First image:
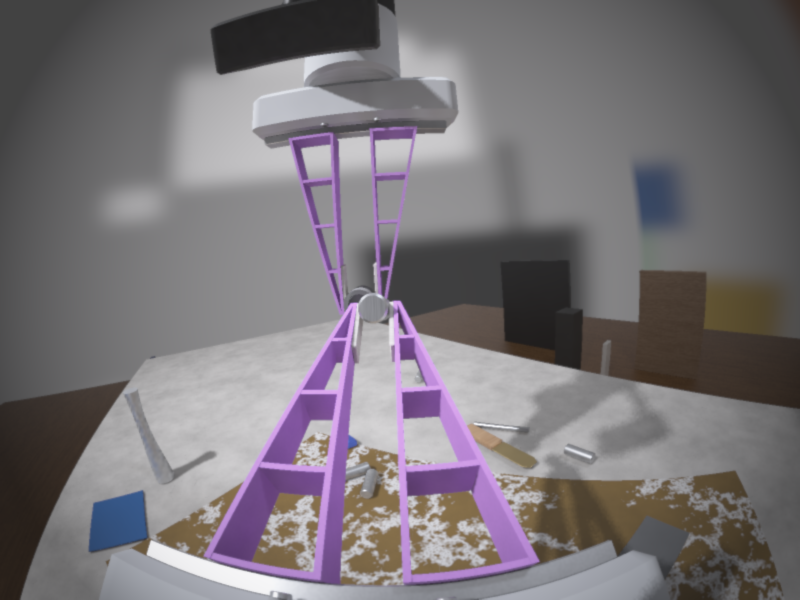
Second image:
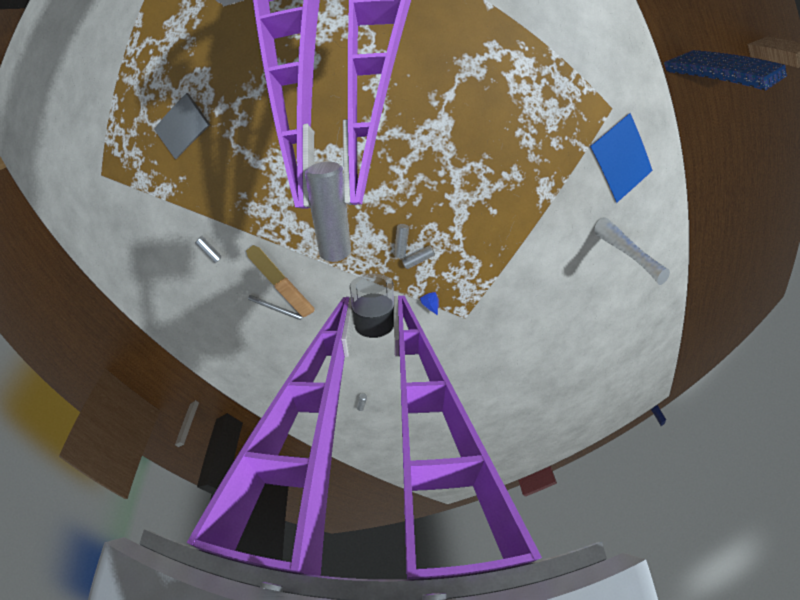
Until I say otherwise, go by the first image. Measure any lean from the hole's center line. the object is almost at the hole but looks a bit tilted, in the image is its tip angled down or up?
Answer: its tip is angled down.
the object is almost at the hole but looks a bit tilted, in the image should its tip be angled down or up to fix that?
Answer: its tip should be angled up.
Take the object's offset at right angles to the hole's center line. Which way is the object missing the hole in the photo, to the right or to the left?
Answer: It's missing it to the right.
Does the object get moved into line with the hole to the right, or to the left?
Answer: left
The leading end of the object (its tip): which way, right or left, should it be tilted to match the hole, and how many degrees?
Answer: Left, 2°
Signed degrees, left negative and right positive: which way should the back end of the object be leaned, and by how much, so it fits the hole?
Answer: +2°
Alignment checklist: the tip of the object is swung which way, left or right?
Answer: right
